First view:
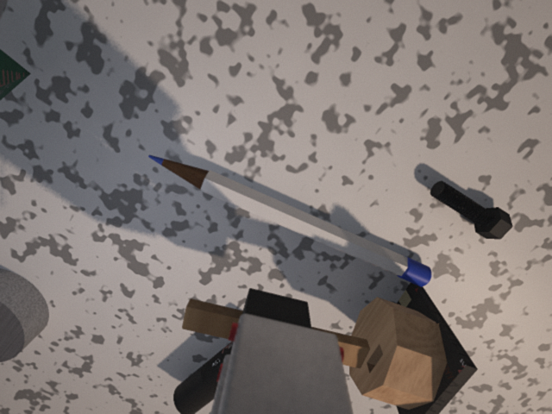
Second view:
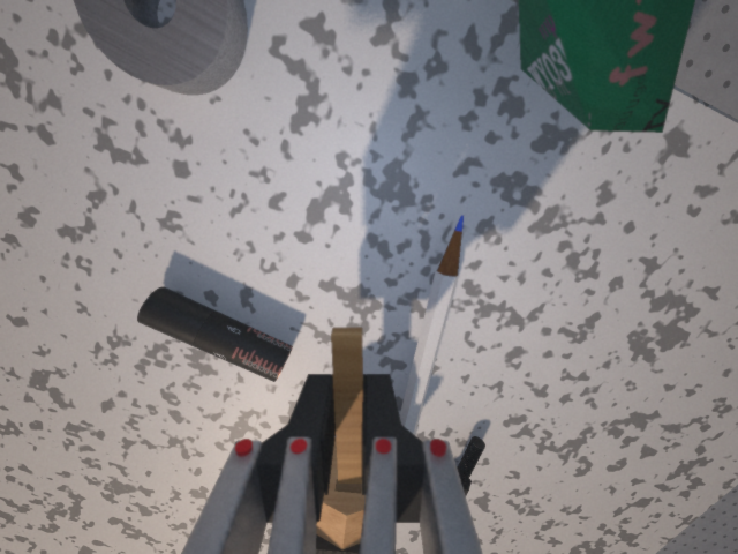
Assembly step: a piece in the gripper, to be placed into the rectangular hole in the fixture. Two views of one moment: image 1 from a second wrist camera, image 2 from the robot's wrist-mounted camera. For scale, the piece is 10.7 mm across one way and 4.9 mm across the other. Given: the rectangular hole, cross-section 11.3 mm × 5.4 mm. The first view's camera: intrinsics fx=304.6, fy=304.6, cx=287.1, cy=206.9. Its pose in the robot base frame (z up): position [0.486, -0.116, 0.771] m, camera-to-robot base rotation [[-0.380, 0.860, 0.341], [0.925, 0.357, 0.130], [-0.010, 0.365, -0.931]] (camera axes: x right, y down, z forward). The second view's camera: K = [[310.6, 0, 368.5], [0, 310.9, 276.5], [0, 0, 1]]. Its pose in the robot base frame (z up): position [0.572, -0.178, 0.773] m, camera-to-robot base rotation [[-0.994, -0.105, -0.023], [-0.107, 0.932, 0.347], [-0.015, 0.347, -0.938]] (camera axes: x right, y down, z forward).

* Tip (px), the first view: (364, 354)
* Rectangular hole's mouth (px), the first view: (374, 358)
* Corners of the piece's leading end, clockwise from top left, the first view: (367, 341), (370, 349), (361, 367), (358, 359)
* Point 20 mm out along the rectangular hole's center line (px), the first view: (330, 343)
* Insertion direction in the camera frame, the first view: [0.93, 0.36, 0.13]
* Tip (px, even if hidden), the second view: (351, 478)
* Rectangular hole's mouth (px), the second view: (348, 486)
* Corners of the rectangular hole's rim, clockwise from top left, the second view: (336, 479), (361, 481), (361, 493), (335, 491)
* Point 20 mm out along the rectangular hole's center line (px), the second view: (352, 452)
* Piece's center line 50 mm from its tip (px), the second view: (348, 383)
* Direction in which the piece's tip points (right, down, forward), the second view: [0.00, 0.94, 0.35]
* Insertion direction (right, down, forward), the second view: [-0.11, 0.93, 0.35]
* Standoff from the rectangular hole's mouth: 5.1 mm
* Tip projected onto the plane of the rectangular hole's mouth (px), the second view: (350, 486)
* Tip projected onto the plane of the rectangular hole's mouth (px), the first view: (375, 357)

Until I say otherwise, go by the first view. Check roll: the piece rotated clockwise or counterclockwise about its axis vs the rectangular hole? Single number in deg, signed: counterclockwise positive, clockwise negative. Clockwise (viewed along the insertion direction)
1

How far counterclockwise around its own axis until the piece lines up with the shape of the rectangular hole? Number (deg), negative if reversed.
-1

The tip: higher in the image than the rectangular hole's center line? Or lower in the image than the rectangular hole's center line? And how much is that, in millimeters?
Higher, 0.4 mm

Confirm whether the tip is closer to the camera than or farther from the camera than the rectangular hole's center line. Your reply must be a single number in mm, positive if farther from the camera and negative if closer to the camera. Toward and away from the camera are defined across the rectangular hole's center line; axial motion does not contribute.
-0.7

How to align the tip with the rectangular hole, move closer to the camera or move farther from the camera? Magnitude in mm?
Farther, 0.7 mm

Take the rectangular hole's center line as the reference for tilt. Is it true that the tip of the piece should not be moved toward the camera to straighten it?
Yes

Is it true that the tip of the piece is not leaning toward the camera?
No

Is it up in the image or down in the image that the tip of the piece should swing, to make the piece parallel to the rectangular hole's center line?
Down

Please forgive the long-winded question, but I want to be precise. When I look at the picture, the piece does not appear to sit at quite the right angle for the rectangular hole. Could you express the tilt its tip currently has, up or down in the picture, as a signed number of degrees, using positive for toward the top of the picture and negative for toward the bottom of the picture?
+5°
